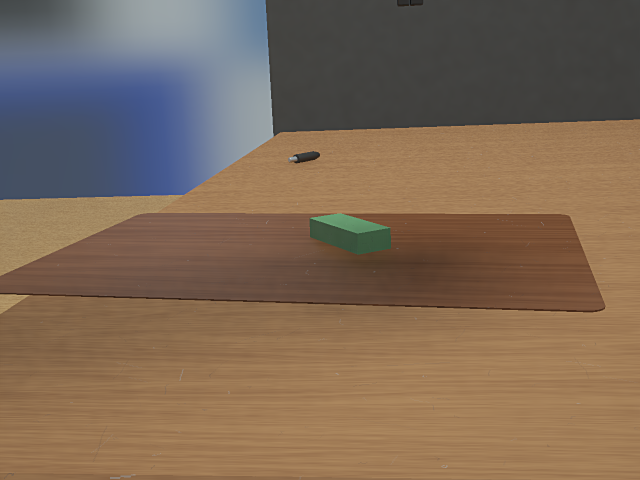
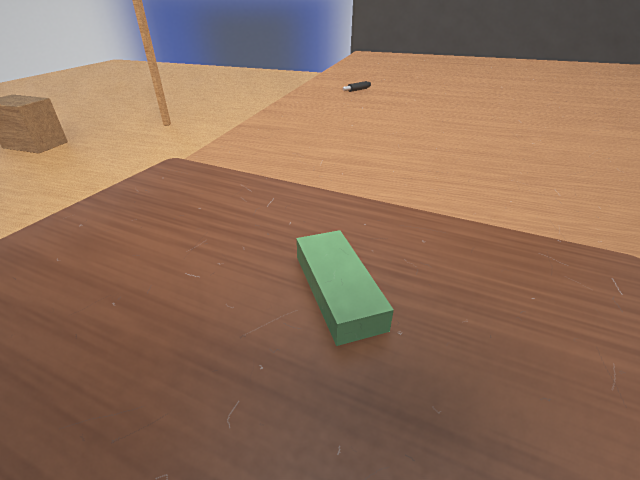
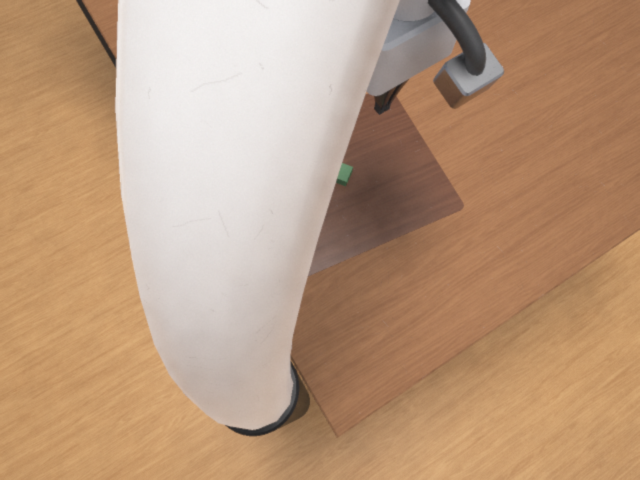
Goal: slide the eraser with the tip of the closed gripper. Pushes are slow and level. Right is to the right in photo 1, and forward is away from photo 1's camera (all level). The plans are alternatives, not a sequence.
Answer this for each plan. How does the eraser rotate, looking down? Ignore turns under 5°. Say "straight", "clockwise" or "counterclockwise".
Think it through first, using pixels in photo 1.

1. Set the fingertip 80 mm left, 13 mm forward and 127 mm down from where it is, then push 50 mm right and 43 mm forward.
Center of mass: (348, 232)
Path: (272, 243) to (355, 224)
Looking along the push, its line passes 13 mm left of the center of mass.
Pushing on the left turns it clockwise.
Answer: clockwise

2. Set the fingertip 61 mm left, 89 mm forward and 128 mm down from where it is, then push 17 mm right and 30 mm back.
Center of mass: (348, 232)
Path: (307, 216) to (333, 224)
Looking along the push, its line passes 4 mm left of the center of mass.
That leaves almost no lever to turn it.
Answer: straight

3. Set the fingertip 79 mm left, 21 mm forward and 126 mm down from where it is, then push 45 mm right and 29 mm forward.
Center of mass: (348, 232)
Path: (275, 238) to (350, 224)
Looking along the push, its line passes 12 mm left of the center of mass.
Pushing on the left turns it clockwise.
Answer: clockwise
